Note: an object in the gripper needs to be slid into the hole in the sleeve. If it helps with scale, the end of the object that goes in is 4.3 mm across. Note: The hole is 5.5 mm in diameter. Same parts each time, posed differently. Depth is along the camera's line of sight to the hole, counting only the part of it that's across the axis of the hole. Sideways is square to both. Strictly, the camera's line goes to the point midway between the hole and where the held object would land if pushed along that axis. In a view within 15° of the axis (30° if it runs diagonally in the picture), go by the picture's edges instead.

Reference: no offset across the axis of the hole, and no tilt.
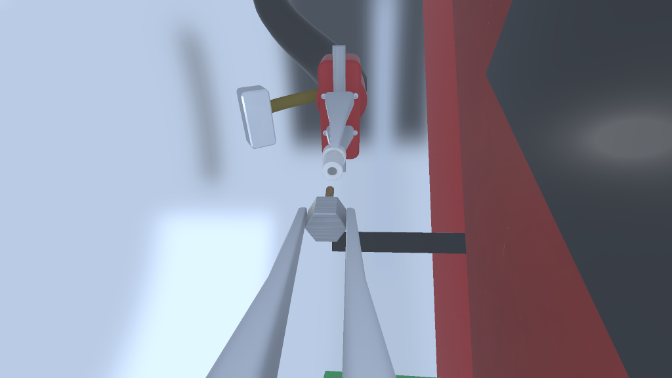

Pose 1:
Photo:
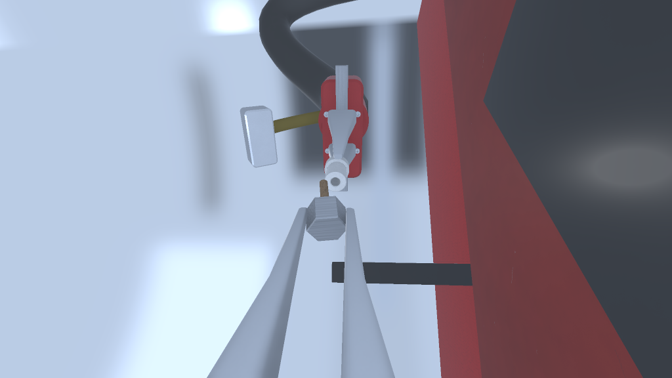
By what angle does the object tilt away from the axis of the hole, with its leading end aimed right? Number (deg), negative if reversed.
-10

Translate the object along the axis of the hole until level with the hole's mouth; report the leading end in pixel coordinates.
(325, 173)

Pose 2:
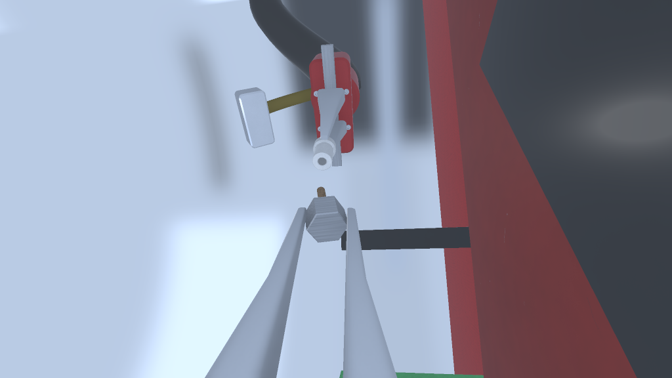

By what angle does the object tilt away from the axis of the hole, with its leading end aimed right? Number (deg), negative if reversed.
-11

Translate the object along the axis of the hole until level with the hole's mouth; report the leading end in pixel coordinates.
(325, 161)

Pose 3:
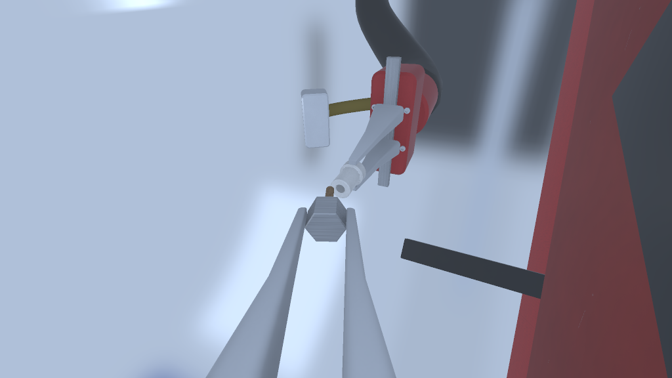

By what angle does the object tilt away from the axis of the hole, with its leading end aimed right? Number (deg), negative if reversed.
-18

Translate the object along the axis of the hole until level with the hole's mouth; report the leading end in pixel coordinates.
(339, 178)

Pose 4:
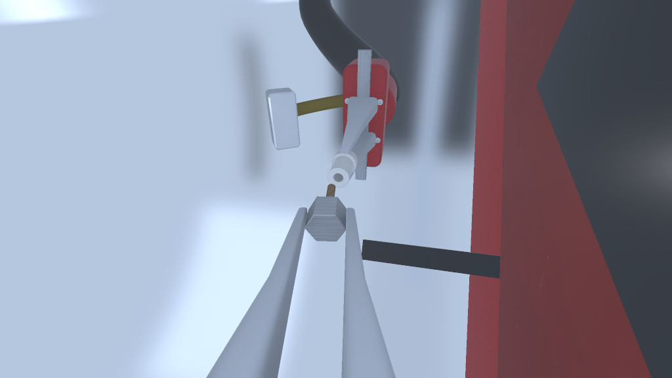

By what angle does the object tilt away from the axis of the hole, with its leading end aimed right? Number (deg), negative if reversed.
-9

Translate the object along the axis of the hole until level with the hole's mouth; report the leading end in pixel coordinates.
(336, 176)

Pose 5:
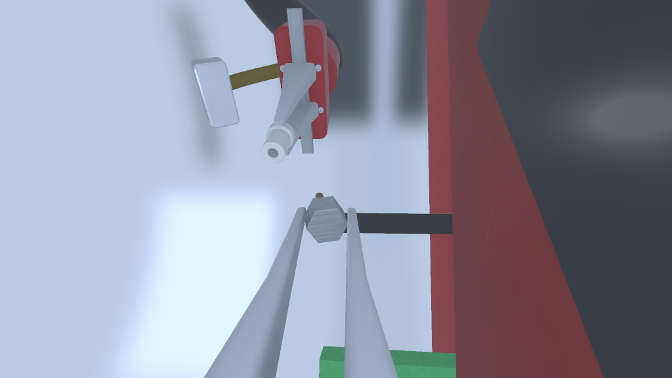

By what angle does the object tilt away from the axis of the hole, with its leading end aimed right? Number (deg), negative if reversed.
-8

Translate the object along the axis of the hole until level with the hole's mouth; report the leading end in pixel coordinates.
(320, 187)

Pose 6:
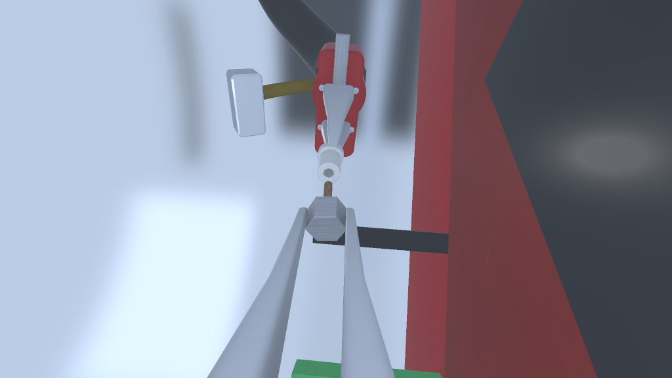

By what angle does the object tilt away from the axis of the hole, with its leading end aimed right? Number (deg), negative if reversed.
-2

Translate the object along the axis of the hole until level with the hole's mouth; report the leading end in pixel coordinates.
(329, 178)

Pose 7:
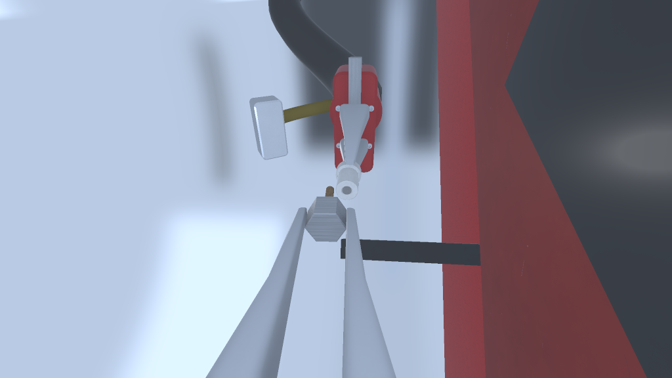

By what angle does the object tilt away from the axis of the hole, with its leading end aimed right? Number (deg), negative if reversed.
-2

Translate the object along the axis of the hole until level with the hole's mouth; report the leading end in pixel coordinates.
(331, 183)
